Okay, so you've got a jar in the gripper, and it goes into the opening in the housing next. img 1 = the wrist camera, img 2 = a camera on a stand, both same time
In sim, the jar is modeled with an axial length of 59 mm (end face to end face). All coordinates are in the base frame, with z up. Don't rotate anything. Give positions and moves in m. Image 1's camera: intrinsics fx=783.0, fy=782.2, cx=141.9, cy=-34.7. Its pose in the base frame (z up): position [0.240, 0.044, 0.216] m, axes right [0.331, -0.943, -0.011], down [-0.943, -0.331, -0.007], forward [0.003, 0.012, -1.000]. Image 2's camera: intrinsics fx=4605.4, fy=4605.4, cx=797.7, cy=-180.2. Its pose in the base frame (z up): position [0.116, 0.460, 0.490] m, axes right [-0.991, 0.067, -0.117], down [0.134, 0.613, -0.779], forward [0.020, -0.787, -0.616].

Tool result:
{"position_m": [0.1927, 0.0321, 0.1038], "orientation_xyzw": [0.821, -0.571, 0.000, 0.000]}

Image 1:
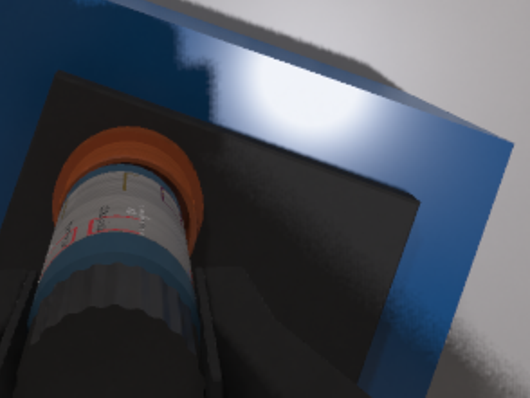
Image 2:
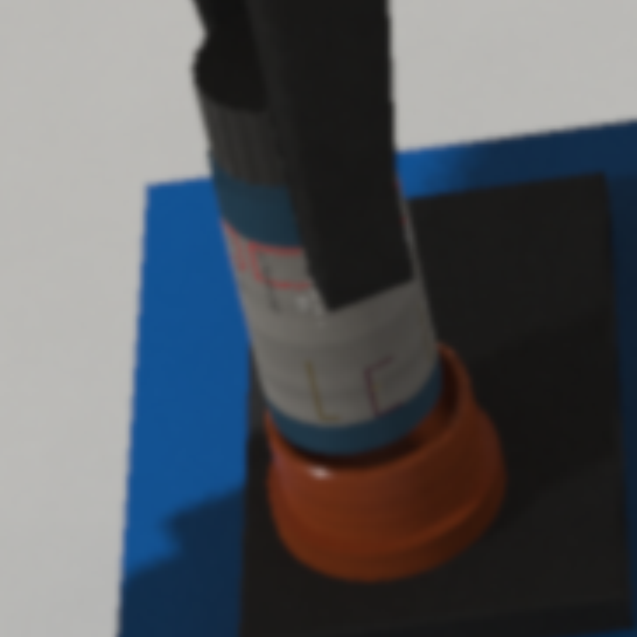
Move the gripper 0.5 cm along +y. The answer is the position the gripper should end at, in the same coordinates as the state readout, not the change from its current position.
[0.1927, 0.0371, 0.1038]
